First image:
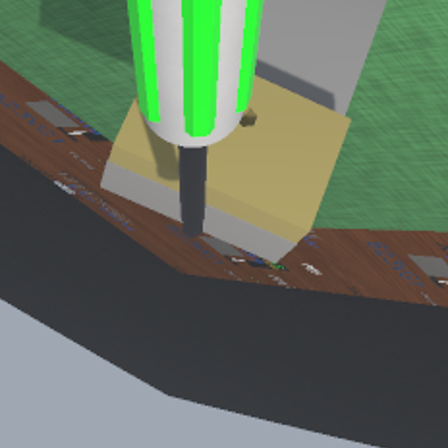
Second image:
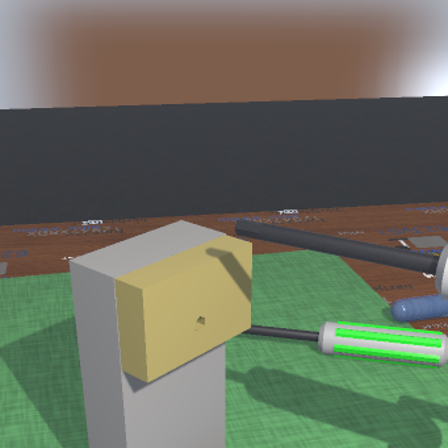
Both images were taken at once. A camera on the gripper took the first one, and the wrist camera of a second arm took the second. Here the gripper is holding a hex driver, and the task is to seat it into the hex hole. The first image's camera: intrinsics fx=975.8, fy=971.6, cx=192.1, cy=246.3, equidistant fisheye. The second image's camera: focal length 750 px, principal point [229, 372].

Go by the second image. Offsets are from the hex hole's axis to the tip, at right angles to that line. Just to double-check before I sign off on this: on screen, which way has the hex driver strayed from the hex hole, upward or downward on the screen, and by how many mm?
Upward, 38.8 mm

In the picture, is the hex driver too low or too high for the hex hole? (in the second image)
It's too high in the picture.

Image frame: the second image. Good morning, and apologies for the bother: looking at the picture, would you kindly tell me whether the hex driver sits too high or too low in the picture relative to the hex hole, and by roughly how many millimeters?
Too high, by 38.8 mm

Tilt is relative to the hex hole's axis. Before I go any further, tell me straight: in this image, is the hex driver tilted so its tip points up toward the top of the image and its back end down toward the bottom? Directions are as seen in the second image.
No

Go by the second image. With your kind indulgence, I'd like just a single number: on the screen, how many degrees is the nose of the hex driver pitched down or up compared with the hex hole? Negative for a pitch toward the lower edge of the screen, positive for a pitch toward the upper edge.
-6°

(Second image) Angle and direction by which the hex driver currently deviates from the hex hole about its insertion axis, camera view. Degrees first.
22° counterclockwise

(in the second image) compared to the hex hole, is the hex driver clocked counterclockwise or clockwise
counterclockwise

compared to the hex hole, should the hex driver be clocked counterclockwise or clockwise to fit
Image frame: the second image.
clockwise

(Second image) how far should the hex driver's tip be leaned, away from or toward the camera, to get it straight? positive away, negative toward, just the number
+9°

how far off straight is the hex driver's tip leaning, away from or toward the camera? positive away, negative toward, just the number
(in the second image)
-9°

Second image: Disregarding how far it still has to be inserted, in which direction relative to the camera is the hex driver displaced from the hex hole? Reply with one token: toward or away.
toward
